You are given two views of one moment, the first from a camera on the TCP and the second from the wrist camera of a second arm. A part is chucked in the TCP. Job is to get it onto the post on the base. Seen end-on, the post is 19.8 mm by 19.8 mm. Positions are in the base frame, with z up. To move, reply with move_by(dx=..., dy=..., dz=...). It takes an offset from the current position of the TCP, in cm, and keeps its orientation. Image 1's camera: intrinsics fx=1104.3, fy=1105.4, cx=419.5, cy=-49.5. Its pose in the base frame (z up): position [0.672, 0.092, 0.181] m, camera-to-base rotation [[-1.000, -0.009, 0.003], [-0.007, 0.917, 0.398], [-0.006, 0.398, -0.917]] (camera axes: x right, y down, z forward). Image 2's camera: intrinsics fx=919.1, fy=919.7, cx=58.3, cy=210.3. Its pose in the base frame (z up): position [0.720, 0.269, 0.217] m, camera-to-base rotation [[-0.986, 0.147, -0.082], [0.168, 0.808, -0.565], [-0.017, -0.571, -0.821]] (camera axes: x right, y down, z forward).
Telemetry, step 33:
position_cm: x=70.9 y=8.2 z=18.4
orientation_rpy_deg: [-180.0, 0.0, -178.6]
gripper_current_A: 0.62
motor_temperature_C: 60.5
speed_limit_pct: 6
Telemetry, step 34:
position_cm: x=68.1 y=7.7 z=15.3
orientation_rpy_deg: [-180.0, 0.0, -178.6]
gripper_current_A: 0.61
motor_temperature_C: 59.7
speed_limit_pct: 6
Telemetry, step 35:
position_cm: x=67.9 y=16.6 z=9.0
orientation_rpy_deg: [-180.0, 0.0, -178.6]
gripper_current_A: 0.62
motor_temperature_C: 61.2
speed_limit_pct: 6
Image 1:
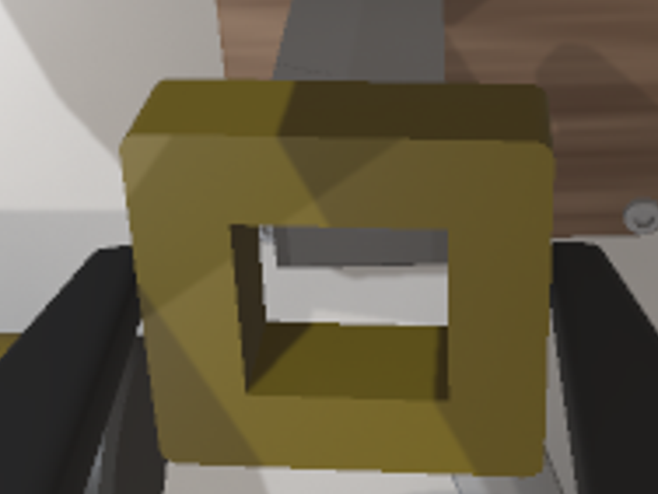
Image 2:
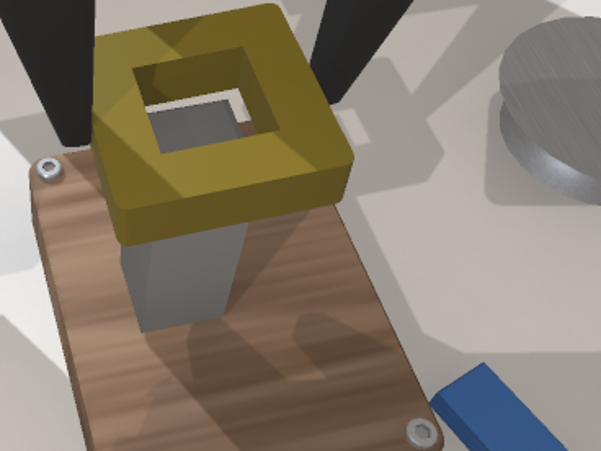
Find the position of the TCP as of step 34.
x=68.1 y=7.7 z=15.3

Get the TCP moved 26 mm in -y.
move_by(dx=0.0, dy=-2.6, dz=0.0)

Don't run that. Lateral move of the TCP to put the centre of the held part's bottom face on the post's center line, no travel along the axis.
move_by(dx=0.0, dy=-0.3, dz=0.0)

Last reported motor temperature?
61.2 C
